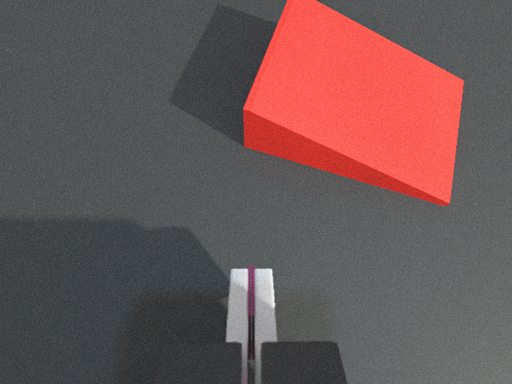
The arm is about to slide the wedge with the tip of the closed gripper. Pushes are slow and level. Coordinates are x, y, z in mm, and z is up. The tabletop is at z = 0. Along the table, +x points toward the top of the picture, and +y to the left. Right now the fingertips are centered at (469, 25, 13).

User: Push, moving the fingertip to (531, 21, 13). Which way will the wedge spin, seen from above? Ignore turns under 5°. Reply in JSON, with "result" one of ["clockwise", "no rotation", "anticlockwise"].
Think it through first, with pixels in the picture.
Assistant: The push goes from (251, 288) to (265, 99).
In the picture, it goes mostly up.
The center of mass is at (338, 95). Projected to the push's height, it's at (342, 85).
The push's line passes left of the center of mass.
Pushing up, left of the center of mass, turns it clockwise.
Answer: {"result": "clockwise"}
